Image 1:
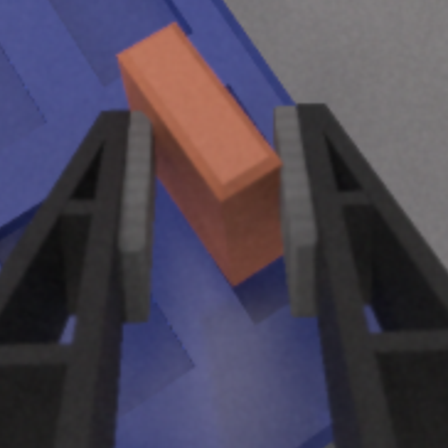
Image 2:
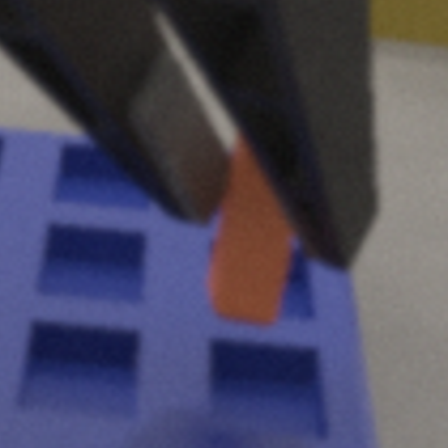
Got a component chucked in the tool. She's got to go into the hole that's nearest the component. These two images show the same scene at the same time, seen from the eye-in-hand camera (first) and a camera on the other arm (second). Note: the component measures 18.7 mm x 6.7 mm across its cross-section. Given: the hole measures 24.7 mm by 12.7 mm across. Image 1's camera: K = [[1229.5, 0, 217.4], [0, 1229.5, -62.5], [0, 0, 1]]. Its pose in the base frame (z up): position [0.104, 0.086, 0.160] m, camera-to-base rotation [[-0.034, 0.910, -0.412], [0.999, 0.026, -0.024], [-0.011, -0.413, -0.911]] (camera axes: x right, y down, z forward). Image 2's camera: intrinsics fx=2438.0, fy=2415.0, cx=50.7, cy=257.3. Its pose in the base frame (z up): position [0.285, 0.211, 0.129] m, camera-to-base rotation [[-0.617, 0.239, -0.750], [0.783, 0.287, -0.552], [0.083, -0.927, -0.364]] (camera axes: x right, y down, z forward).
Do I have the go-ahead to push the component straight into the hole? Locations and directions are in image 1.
Not yet. Swing the component's rear end 3° to the right and 13° toward the bottom of the picture, pivoting on its lower end. Shift the component 3.3 mm to the right and 2.3 mm toward the top of the picture. Then guide it straight in.

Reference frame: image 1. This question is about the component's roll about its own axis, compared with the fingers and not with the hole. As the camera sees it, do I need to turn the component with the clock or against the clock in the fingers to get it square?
with
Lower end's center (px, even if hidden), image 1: (211, 203)
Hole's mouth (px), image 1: (241, 199)
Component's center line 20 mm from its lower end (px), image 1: (197, 109)
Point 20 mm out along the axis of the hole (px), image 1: (242, 155)
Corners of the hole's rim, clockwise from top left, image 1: (137, 140), (228, 83), (349, 261), (255, 326)
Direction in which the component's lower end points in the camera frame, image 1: [0.06, 0.61, 0.79]
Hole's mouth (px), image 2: (266, 386)
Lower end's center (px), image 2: (239, 310)
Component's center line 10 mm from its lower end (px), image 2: (256, 220)
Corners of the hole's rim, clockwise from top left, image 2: (208, 336), (319, 347), (329, 439), (209, 427)
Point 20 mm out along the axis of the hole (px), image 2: (288, 217)
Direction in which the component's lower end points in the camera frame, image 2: [-0.17, 0.97, 0.15]
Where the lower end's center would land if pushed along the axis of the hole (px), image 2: (230, 383)
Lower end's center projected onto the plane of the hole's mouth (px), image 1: (212, 220)
